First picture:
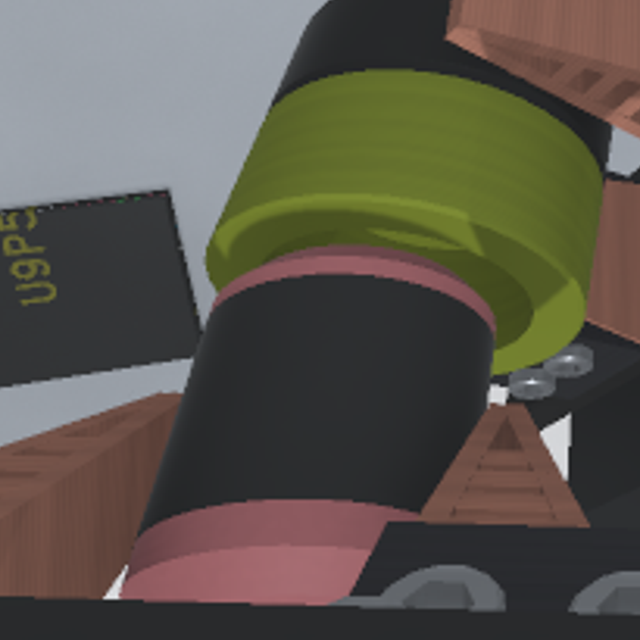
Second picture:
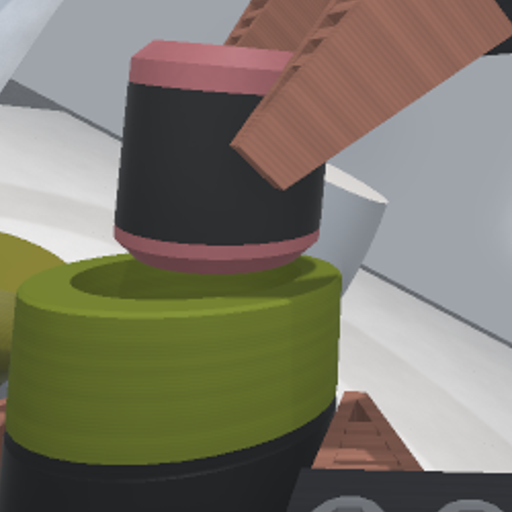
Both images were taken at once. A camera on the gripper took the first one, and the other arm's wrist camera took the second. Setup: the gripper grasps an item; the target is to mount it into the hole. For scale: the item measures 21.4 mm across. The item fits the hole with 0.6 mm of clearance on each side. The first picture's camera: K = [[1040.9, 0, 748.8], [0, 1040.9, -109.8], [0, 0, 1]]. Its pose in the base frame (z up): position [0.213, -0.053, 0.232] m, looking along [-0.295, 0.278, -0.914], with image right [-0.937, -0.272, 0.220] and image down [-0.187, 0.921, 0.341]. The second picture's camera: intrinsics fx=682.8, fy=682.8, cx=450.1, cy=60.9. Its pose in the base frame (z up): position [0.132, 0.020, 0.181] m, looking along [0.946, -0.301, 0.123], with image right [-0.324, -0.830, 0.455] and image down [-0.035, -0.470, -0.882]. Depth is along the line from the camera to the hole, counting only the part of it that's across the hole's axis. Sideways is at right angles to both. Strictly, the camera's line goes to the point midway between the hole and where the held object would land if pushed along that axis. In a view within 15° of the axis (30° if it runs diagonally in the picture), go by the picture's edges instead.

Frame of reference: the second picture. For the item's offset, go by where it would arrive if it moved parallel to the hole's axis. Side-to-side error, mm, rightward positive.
2.6 mm

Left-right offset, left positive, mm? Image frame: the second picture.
-2.6 mm

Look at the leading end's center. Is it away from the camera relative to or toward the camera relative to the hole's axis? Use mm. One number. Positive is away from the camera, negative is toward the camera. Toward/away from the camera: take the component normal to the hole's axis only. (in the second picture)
2.7

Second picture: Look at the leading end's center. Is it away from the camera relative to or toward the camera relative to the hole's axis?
Away

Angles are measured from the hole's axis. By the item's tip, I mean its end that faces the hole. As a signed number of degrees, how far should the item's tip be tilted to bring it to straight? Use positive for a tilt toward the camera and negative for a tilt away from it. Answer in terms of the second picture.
+5°

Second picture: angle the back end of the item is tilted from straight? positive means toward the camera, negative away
+5°

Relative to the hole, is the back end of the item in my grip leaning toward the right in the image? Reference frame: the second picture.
Yes

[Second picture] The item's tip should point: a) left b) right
b
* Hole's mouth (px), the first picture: x=398, y=300
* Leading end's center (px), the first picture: x=362, y=301
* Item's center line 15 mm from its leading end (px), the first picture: x=318, y=508
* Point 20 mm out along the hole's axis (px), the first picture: x=318, y=577
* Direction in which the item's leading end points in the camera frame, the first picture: [-0.07, -0.67, 0.74]
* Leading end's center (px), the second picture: x=219, y=250
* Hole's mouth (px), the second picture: x=192, y=273
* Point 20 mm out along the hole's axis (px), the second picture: x=204, y=83
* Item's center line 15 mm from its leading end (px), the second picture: x=231, y=114
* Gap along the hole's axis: 1.8 mm
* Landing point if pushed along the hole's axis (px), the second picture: x=217, y=267
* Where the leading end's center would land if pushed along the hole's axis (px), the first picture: x=369, y=279
